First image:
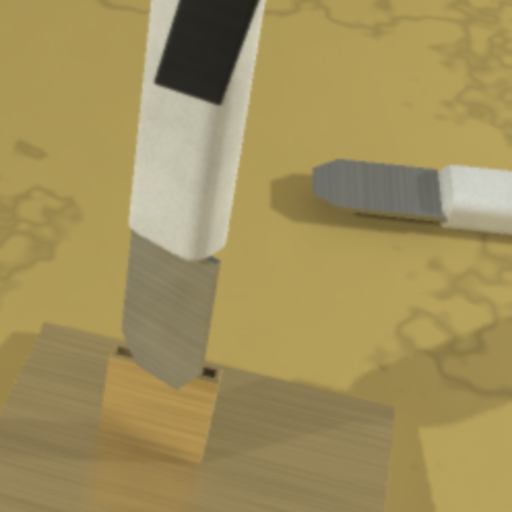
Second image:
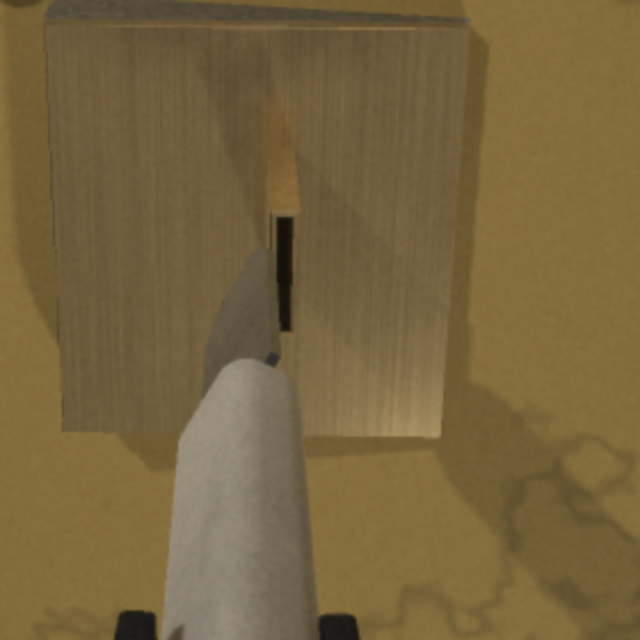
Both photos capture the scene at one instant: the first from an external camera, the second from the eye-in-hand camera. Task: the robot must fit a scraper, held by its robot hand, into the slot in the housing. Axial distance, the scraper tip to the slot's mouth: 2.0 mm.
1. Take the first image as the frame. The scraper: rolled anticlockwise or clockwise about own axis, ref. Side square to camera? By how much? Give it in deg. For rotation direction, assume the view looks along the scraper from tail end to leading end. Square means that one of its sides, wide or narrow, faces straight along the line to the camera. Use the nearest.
clockwise, 35°
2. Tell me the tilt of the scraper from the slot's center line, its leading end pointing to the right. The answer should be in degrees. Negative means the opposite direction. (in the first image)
2
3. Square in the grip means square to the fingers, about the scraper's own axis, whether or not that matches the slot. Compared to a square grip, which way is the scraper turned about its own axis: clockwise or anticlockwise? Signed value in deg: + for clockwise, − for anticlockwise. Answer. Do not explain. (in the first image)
28
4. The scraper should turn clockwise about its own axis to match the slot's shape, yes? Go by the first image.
no
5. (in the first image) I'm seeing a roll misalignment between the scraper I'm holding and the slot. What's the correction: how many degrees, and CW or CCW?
28° CCW
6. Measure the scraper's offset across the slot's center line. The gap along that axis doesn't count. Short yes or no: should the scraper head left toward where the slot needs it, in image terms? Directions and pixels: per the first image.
No
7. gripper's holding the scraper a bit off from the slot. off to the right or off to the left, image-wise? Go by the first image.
to the left
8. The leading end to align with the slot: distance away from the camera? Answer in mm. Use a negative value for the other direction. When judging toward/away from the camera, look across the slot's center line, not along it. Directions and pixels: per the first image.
8.4
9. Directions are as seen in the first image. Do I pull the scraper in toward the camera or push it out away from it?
Push it out away from the camera, 8.4 mm.
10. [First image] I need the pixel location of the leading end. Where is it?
(157, 376)
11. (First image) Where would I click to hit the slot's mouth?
(165, 361)
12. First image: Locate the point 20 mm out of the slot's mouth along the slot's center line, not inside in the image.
(177, 297)
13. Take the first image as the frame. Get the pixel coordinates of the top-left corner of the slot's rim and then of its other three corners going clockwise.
(118, 346), (216, 370), (214, 378), (115, 353)
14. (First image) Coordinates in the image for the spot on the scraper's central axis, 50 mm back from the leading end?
(181, 199)
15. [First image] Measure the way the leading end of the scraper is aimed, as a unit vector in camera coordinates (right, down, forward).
[0.00, 0.79, 0.61]
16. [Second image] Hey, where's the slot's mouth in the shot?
(284, 275)
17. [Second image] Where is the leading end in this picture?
(239, 278)
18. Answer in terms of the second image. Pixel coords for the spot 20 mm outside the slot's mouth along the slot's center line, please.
(288, 339)
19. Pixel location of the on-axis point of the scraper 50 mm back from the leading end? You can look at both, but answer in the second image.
(238, 460)
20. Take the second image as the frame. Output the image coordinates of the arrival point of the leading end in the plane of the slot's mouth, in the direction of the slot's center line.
(239, 272)
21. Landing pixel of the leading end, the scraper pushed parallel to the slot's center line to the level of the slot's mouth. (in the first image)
(156, 382)
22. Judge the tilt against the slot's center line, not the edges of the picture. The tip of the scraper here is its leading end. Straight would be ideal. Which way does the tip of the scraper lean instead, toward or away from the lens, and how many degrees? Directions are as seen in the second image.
Away from the lens, 2°
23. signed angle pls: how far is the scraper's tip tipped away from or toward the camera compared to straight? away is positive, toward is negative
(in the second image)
+2°
